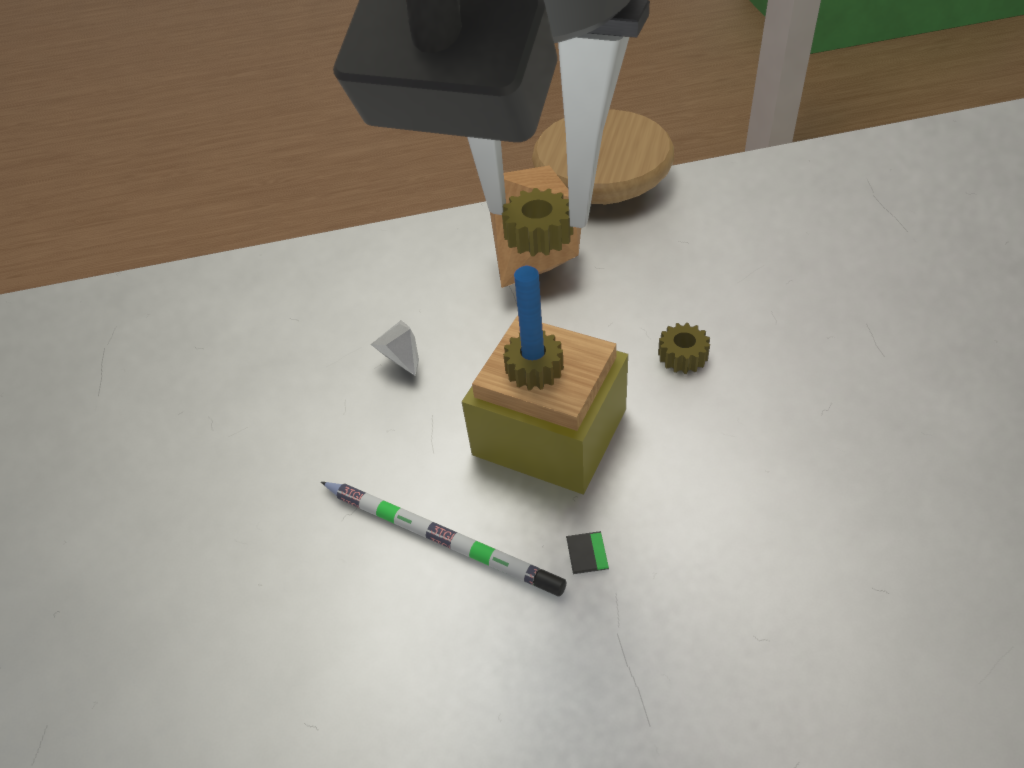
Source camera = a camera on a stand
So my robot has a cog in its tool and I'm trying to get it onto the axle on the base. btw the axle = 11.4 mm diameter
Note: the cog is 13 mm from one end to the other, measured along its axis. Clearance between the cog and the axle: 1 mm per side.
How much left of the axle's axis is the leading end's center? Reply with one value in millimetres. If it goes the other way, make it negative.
-6.9
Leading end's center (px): (538, 233)
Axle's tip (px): (526, 270)
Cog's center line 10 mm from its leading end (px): (537, 215)
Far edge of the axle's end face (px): (525, 265)
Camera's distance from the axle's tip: 37.8 cm
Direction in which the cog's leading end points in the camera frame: [0.08, 0.66, 0.75]
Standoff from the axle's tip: 20.7 mm
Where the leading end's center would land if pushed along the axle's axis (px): (541, 269)
